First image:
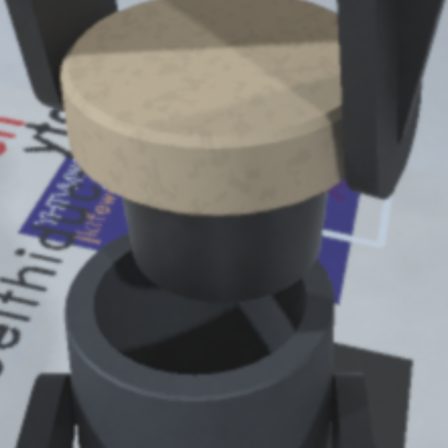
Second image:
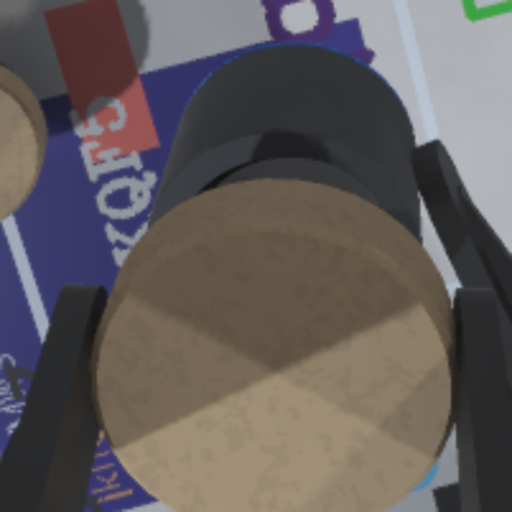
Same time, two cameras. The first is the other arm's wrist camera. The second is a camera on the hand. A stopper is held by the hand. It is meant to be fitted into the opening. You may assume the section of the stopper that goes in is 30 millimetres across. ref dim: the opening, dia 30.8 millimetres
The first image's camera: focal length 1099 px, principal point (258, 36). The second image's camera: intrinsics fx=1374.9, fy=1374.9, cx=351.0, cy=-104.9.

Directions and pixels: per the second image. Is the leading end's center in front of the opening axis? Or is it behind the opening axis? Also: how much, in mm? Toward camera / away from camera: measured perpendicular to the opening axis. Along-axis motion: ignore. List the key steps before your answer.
The second image: leading end at (292, 249), opening at (283, 257)
The first image: leading end at (226, 239), opening at (200, 296)
Let g be the gap along the axis, d the offset away from the second image's camera, and s the offset to the right in the second image
s ≈ 1.1 mm
In the second image it looks -1.1 mm out along the axis: 0.51 g + 0.86 d = -1.1
In the first image it looks 7.9 mm out along the axis: 0.75 g - 0.54 d - 0.38 s = 7.9
Solving: g = 7.1 mm, d = -5.5 mm
So: 5.5 mm in front
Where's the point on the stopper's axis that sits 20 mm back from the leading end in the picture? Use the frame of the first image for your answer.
(223, 121)
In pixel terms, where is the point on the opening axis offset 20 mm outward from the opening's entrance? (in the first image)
(196, 183)
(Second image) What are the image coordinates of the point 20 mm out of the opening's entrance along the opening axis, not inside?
(273, 340)
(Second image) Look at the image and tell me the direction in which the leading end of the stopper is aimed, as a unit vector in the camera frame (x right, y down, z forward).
[0.03, -0.27, 0.96]
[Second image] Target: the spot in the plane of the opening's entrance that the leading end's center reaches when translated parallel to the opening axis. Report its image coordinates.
(295, 223)
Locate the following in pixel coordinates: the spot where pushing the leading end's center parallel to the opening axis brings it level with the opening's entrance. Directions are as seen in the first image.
(227, 277)
